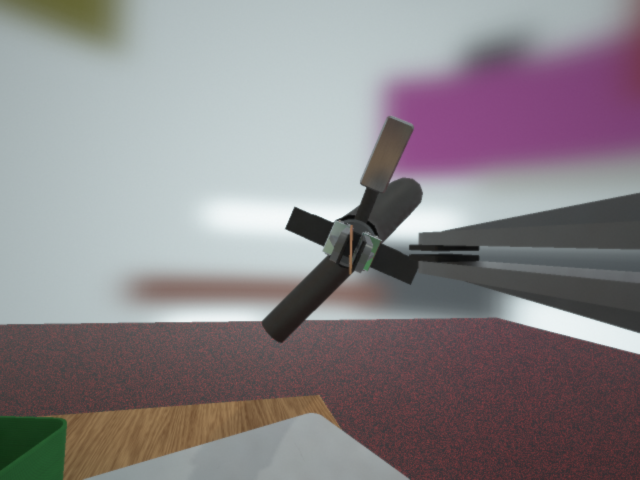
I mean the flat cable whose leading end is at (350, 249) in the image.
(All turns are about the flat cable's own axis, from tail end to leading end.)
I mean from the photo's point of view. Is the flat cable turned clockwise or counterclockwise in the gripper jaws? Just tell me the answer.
Counterclockwise
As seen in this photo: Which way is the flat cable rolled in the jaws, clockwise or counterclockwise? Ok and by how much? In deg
Counterclockwise, 23 deg
